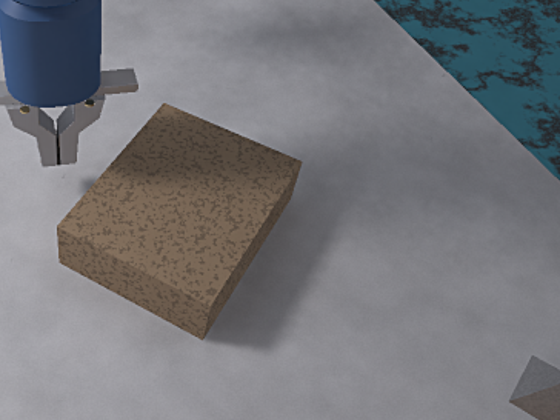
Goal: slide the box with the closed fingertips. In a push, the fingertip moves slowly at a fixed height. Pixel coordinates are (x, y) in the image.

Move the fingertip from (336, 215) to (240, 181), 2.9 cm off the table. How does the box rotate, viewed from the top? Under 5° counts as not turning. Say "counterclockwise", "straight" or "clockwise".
counterclockwise

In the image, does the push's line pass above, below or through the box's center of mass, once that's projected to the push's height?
Above it

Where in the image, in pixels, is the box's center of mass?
(181, 211)

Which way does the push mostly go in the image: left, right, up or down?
left
